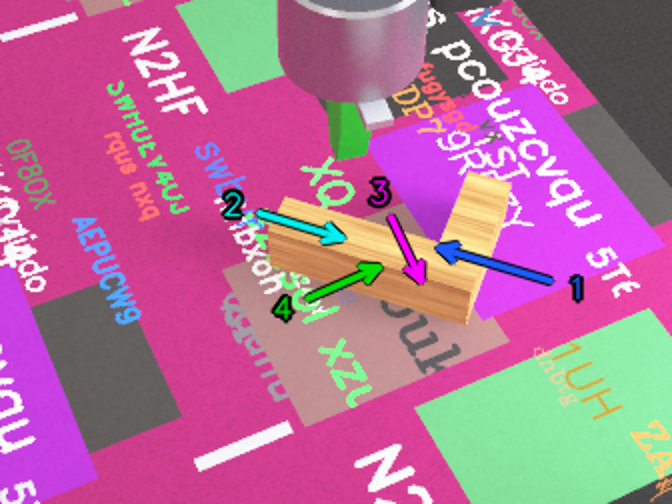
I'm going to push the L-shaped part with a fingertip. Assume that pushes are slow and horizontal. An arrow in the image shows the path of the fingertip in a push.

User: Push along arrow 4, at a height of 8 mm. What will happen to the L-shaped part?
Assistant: It slides, and turns clockwise by about 20° (seen from above).
